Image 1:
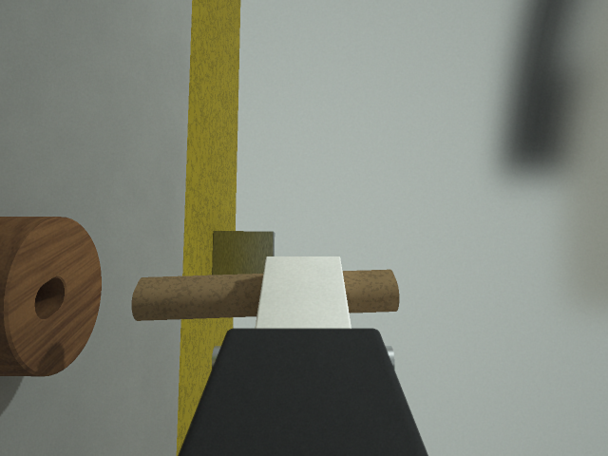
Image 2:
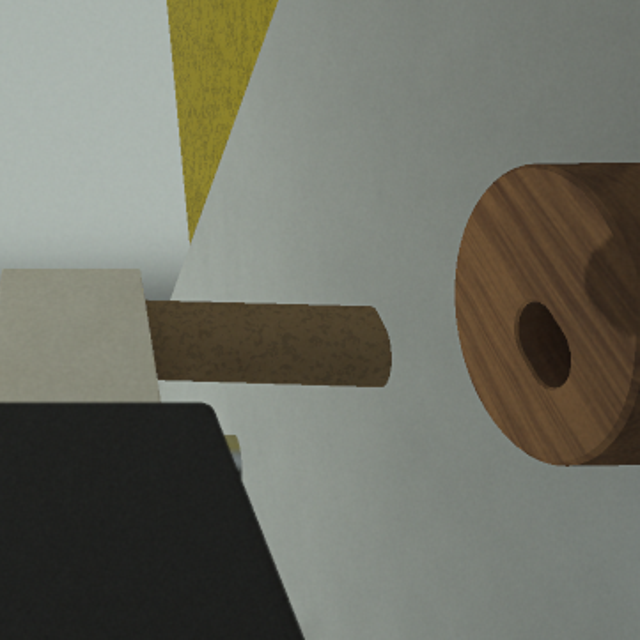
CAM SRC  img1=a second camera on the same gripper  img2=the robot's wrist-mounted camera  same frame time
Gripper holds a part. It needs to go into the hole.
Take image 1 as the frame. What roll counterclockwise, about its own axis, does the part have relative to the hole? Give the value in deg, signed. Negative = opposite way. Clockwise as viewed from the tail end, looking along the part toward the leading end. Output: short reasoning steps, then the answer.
Across its leading end, its midline runs from [136, 285] to [143, 311]
Matched to the hole, that would run from [137, 283] to [142, 313]
So it's rolled about 12° counterclockwise
Answer: +12
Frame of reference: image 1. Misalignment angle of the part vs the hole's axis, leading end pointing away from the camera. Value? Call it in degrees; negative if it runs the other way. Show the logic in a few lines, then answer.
If it were straight, the part would be seen about 68° from end-on
It's seen about 71° from end-on
Its tail end leans 71 - 68 = 3° away from the camera, so its leading end points towards the camera
Answer: -3
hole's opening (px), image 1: [51, 298]
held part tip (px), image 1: [140, 298]
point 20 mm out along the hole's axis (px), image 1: [120, 298]
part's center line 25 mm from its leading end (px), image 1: [228, 295]
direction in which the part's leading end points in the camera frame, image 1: [-1.00, 0.03, -0.04]
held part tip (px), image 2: [375, 346]
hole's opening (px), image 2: [540, 343]
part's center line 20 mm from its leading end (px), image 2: [243, 342]
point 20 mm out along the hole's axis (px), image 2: [411, 345]
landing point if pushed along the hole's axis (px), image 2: [540, 343]
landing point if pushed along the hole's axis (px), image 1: [51, 297]
